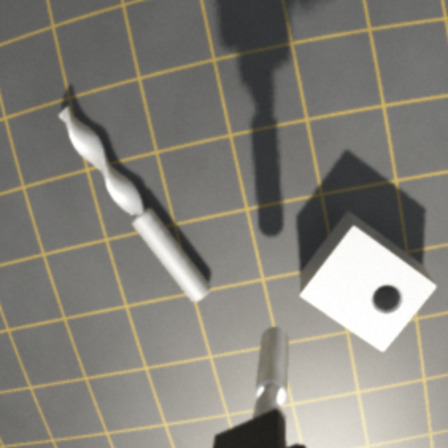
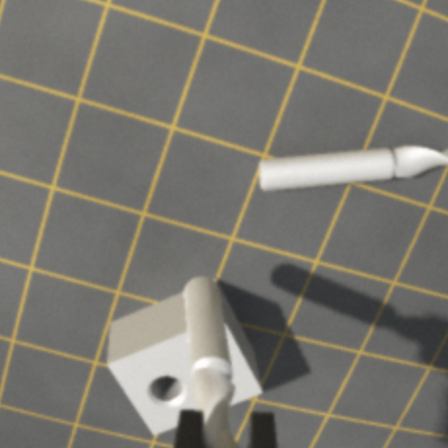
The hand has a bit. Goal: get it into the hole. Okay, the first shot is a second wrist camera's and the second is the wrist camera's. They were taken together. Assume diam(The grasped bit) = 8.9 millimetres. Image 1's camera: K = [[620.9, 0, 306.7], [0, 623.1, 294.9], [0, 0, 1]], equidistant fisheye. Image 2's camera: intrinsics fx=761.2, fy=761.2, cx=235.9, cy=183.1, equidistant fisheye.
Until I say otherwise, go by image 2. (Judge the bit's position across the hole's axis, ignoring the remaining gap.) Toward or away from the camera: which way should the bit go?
Away from the camera
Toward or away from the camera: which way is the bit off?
Toward the camera
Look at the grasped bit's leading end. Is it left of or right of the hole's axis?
Right
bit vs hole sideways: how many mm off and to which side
11.3 mm, right
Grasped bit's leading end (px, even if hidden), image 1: (274, 338)
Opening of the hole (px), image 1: (387, 298)
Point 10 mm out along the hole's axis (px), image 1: (391, 310)
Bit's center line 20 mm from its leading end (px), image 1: (273, 366)
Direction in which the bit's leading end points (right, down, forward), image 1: [-0.02, -0.35, 0.93]
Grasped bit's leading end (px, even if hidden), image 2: (201, 290)
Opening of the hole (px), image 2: (167, 391)
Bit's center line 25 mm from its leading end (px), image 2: (208, 344)
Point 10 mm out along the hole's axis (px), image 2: (168, 412)
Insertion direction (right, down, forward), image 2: [-0.10, -0.37, 0.92]
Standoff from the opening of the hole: 8.0 mm
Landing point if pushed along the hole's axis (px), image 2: (199, 275)
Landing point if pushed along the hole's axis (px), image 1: (275, 328)
